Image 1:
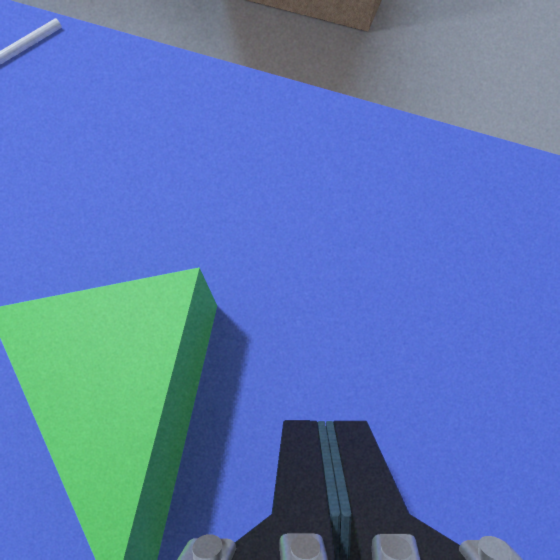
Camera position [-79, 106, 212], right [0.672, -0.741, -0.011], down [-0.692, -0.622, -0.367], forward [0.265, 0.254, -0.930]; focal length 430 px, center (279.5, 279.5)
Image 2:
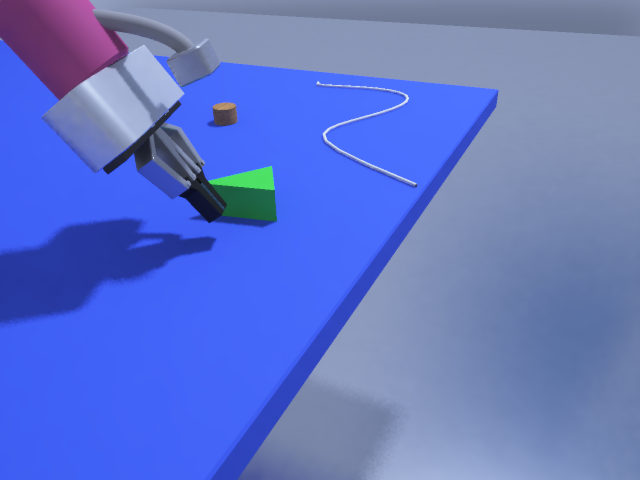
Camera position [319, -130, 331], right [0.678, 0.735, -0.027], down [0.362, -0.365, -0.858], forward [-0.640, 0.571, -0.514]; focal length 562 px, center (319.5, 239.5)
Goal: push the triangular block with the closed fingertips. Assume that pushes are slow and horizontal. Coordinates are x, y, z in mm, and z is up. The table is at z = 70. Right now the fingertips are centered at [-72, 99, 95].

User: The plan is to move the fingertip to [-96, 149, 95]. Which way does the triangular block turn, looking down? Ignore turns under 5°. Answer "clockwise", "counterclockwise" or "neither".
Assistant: neither

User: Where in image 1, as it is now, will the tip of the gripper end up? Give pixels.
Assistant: [124, 384]

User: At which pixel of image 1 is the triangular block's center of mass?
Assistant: [123, 384]

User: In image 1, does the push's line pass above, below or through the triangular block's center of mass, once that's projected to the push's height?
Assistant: Through it

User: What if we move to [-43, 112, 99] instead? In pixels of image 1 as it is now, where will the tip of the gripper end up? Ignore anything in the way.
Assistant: [356, 325]

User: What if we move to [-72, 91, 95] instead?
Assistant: [350, 471]

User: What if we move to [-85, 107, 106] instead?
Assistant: [263, 464]
